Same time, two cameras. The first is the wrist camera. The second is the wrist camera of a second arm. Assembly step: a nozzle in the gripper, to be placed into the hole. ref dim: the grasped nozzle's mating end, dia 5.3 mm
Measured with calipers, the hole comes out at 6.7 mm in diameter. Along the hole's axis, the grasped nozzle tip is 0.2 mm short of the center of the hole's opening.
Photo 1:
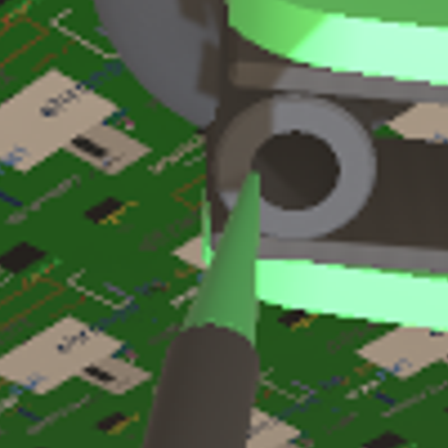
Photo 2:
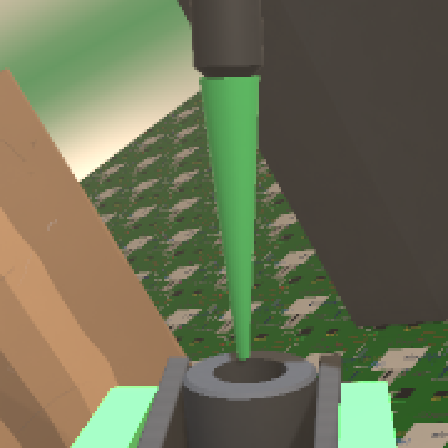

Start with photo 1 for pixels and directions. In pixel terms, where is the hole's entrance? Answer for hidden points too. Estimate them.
x=294, y=171

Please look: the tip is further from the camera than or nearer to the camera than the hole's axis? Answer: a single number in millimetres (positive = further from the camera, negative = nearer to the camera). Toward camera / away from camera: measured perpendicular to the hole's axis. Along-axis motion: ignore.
0

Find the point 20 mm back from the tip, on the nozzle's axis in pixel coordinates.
x=223, y=314

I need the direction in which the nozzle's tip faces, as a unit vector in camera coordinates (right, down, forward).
[0.06, -0.52, 0.85]

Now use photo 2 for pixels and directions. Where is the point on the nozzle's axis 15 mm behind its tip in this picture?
x=235, y=195

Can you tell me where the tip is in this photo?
x=243, y=358

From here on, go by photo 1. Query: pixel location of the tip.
x=253, y=178

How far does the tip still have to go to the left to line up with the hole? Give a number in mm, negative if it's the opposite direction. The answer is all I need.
-3

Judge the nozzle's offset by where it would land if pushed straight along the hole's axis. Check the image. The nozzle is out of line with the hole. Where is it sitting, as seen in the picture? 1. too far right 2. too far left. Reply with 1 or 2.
2

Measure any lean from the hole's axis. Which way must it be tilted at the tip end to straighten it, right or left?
left

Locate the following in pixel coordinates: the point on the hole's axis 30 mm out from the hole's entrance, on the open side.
x=299, y=388

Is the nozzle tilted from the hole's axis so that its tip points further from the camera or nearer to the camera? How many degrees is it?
0°

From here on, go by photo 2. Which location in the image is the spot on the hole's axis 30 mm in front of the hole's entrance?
x=232, y=30

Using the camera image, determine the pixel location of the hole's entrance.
x=250, y=370

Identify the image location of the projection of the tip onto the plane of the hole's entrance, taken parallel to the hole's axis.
x=243, y=360

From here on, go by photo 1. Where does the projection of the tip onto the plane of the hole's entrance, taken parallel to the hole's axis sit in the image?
x=253, y=176

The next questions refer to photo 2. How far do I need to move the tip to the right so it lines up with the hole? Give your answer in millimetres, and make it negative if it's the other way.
+1

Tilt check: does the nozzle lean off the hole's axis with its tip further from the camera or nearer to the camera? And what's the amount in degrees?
5° nearer

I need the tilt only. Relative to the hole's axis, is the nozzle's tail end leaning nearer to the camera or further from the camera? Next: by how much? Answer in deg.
5° further
